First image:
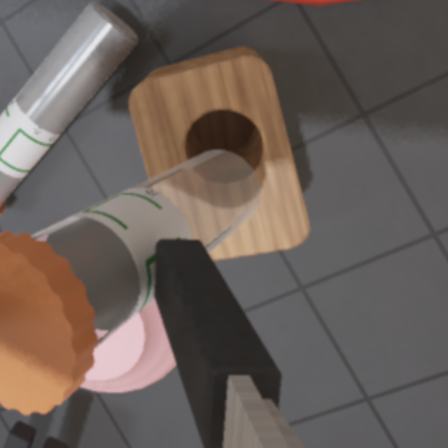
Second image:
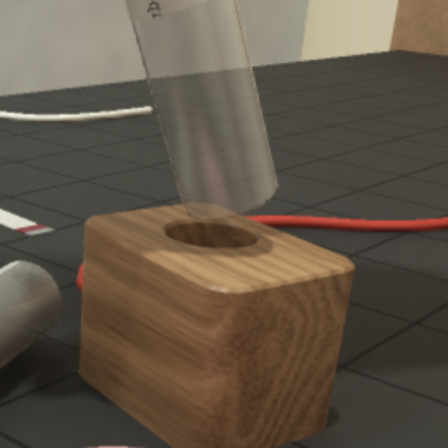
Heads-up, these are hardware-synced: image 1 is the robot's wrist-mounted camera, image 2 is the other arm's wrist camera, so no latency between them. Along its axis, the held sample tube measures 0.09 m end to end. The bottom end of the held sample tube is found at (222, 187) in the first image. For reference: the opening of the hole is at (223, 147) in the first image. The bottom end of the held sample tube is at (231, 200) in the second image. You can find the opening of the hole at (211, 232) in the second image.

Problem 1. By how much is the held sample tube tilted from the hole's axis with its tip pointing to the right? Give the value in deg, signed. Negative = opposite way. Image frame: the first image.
21
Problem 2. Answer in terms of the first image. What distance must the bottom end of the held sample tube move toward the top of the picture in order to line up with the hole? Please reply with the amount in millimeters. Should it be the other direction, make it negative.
8.9
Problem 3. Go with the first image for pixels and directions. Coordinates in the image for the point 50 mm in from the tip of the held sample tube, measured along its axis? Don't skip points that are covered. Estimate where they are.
(134, 244)
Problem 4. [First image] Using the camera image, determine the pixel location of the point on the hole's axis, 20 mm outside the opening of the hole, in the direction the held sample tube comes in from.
(223, 165)
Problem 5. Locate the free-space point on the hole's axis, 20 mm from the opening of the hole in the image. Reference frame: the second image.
(220, 149)
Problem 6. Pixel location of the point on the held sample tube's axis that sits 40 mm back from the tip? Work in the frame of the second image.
(186, 23)
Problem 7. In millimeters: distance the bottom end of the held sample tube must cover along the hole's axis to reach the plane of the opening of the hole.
10.3 mm
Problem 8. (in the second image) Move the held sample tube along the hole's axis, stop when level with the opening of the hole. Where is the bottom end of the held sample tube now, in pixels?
(226, 244)
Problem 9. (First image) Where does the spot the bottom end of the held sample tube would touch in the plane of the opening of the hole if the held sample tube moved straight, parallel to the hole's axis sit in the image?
(222, 177)
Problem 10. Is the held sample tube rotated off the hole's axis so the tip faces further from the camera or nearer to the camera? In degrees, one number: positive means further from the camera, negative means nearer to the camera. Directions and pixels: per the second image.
8
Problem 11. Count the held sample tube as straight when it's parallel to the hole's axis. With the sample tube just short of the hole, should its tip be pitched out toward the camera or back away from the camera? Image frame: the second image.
Out toward the camera
